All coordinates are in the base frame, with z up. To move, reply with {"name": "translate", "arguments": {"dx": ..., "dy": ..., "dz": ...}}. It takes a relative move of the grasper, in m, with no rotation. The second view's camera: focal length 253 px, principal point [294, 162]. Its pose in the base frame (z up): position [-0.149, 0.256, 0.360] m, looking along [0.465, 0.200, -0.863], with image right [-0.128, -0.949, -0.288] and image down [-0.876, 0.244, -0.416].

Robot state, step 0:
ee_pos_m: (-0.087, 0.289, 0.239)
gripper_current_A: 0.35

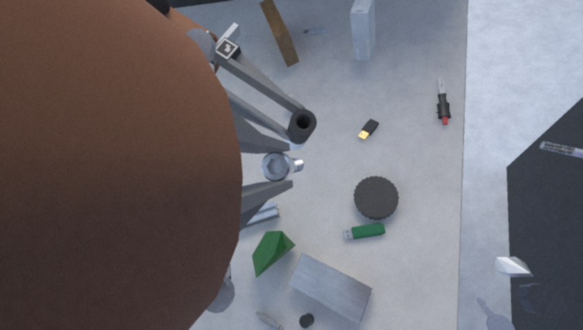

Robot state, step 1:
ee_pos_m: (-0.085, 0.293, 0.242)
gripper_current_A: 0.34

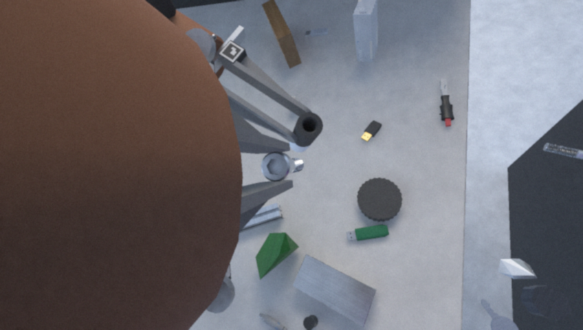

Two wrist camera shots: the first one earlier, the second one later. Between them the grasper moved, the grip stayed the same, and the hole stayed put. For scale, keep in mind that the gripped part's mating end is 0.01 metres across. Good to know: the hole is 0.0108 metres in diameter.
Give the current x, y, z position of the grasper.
(-0.085, 0.293, 0.242)
